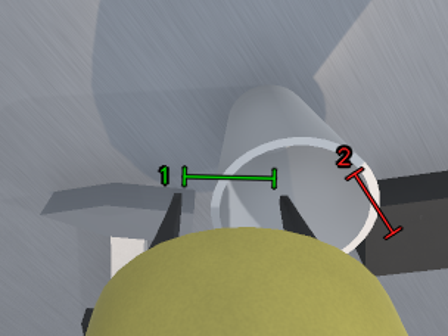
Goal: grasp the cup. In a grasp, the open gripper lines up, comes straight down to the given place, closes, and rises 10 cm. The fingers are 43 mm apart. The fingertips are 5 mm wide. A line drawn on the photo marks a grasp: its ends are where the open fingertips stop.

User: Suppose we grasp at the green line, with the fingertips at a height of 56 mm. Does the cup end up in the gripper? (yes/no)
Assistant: yes
